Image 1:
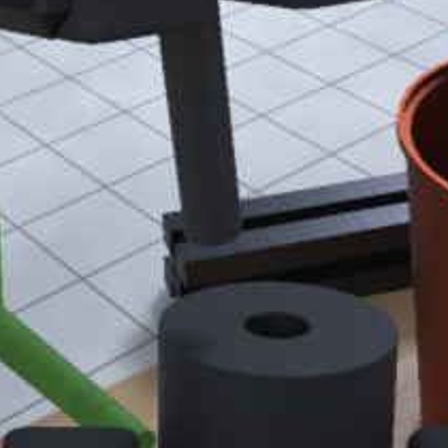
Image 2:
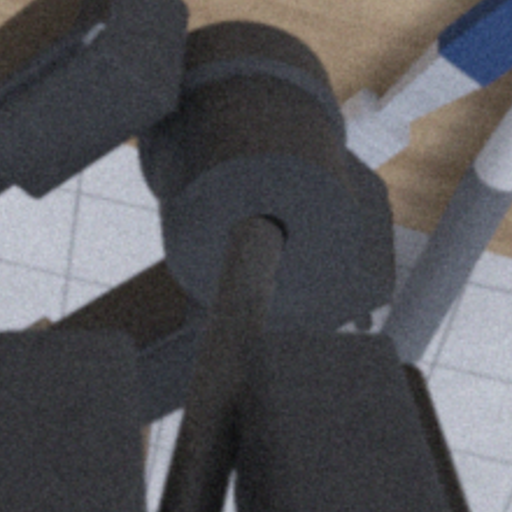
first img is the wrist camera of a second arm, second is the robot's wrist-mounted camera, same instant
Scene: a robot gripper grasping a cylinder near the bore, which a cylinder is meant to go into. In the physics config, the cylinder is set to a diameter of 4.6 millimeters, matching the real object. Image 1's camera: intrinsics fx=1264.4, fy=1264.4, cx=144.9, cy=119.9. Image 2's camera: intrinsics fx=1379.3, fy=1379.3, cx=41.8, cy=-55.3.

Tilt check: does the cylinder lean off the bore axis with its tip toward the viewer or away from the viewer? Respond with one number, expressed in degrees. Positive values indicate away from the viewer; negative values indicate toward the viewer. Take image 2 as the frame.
-3
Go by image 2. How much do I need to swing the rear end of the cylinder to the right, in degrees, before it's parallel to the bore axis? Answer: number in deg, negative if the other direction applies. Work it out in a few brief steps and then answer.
Tip at (256, 237)
20 mm back along its center line: (212, 417)
If it were straight, that would be at (292, 403)
The difference has a component of 80.7 px to the left
At about 13.48 px/mm, that's 80.7 / 13.48 = 6.0 mm
Its rear end leans asin(6.0 / 20) = 17° that way, so its tip points to the right
Answer: +17
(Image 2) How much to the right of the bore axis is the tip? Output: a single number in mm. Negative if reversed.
-0.5
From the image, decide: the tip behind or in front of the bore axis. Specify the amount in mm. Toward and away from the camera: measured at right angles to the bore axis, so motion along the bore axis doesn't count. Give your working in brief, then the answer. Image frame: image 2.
Image 2: tip at (256, 237), bore at (261, 237)
Image 1: tip at (213, 229), bore at (277, 324)
Let g be the gap along the axis, d the offset away from image 2's camera, and s the offset to the right in image 2
s ≈ -0.5 mm
In image 2 it looks -0.1 mm out along the axis: 0.61 g + 0.79 d = -0.1
In image 1 it looks 7.2 mm out along the axis: 0.92 g - 0.17 d + 0.35 s = 7.2
Solving: g = 7.0 mm, d = -5.5 mm
Answer: 5.5 mm in front
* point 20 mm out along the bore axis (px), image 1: (283, 73)
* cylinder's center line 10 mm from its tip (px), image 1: (200, 119)
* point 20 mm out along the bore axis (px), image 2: (295, 391)
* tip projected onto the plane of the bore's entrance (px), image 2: (246, 190)
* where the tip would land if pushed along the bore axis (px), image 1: (212, 312)
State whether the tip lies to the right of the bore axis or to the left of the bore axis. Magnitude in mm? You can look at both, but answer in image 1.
5.1 mm left
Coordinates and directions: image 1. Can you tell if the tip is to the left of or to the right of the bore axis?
left
